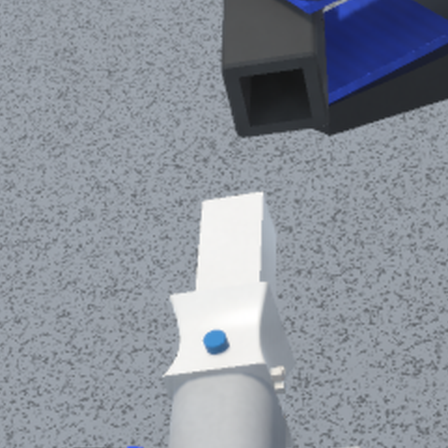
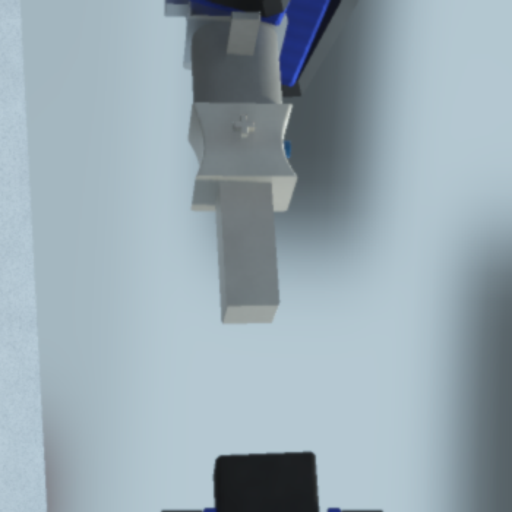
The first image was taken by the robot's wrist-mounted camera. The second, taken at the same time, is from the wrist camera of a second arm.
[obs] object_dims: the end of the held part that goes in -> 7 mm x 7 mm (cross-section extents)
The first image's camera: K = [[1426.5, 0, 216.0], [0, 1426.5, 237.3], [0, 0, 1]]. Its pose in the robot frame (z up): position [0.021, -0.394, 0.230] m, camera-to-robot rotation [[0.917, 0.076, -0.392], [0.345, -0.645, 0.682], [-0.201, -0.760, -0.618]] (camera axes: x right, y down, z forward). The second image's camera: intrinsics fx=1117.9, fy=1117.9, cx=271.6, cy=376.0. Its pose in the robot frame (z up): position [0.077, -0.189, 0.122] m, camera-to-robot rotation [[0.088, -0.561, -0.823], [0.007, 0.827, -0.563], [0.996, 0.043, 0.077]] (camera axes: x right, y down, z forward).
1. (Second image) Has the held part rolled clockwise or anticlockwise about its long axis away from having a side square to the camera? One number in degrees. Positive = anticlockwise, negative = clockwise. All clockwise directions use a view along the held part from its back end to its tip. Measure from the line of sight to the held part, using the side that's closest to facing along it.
8
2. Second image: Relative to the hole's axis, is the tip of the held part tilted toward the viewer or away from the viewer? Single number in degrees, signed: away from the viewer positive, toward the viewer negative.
-1
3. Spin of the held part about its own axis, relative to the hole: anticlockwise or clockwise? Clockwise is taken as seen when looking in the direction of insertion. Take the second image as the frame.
Anticlockwise
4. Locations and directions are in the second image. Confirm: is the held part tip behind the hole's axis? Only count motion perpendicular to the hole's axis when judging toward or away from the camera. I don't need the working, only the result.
Yes
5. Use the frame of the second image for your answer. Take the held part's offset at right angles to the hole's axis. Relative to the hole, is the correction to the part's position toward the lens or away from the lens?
Toward the lens
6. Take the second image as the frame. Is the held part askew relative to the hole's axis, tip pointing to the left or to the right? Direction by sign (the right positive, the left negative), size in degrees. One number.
0
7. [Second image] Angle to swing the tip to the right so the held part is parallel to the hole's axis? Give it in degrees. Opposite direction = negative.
0
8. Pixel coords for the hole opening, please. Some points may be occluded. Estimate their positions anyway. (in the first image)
(275,97)
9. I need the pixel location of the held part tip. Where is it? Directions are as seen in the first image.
(240,217)
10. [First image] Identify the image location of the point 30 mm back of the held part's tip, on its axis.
(229,423)
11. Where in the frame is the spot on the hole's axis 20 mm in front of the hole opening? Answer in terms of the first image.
(276,206)
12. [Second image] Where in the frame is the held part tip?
(250,315)
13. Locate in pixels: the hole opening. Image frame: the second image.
(262,462)
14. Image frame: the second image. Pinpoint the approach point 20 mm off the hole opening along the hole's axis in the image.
(253,309)
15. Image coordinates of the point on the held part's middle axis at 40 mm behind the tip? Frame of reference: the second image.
(234,52)
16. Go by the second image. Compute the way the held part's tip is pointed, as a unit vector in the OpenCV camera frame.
[0.06, 0.95, -0.29]
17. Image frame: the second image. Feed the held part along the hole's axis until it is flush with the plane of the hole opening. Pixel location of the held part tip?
(258,469)
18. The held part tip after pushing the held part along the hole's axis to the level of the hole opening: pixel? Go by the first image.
(242,103)
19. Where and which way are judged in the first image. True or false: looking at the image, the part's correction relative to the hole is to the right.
True
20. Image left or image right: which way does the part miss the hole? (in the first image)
Image left
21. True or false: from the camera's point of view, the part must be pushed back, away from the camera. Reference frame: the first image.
False
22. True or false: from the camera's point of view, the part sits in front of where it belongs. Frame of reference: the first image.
False
